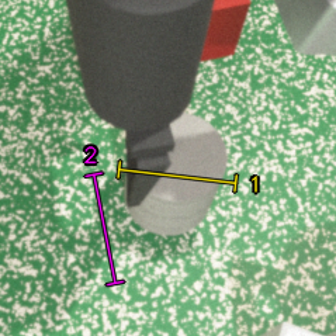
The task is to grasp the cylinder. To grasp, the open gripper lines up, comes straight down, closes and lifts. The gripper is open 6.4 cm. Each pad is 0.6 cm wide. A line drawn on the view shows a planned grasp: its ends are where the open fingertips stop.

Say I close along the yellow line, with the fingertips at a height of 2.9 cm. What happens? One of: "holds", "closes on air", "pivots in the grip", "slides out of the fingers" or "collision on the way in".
holds
